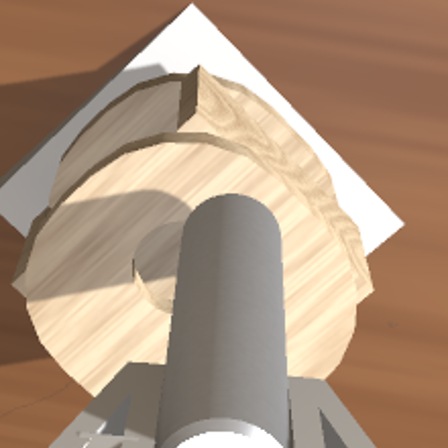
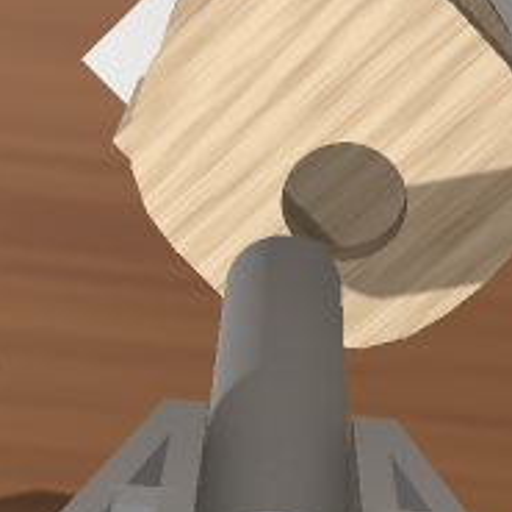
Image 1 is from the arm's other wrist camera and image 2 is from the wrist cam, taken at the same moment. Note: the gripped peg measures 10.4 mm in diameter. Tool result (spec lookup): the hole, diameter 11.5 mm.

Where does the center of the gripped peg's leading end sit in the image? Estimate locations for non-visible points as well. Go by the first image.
[231, 237]
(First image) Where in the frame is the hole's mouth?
[183, 269]
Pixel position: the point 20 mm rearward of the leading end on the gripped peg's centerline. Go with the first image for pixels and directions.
[228, 321]
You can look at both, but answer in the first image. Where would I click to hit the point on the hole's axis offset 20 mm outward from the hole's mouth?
[177, 353]
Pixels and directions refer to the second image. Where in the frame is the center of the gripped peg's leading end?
[283, 286]
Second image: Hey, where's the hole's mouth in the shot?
[344, 202]
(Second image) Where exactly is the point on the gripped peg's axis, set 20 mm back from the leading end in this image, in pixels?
[278, 389]
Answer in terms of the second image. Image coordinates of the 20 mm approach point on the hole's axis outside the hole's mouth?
[342, 292]
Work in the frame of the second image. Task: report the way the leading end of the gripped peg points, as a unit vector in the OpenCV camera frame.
[0.05, -0.45, 0.89]
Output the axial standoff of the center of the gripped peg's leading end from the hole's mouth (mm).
5.3
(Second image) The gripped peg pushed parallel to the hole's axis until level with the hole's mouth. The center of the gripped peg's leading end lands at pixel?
[285, 262]
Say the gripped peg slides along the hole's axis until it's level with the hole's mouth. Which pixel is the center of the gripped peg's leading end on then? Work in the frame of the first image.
[231, 218]
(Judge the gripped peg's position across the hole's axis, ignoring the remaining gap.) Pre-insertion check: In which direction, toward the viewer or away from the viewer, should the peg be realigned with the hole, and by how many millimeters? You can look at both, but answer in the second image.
Toward the viewer, 6.2 mm
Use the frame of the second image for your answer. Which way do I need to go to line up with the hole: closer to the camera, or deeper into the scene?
Closer to the camera.
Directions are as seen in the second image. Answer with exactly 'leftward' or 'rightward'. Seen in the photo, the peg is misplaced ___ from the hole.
leftward
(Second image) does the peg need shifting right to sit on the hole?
yes
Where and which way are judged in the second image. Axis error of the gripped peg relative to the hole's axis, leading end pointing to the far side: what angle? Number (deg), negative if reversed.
0
